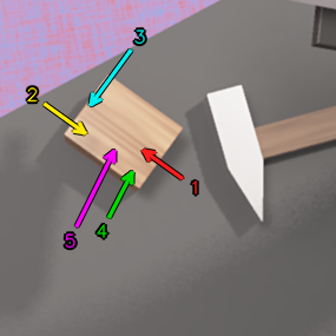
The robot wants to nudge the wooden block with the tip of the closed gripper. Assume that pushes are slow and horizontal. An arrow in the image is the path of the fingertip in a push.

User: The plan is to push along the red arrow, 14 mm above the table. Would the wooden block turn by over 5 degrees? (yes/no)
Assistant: no
